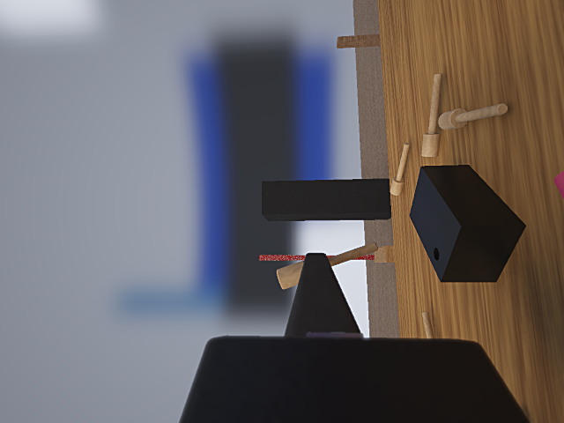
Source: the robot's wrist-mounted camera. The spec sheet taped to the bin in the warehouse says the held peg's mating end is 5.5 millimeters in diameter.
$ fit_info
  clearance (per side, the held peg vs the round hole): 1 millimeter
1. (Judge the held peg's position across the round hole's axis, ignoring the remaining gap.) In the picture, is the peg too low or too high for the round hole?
It's too high in the picture.
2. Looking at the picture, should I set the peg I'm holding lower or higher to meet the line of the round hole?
lower
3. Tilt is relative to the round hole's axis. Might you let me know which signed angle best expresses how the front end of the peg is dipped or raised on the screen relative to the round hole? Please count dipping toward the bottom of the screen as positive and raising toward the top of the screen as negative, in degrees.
-19°
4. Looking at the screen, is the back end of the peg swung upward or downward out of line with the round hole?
downward
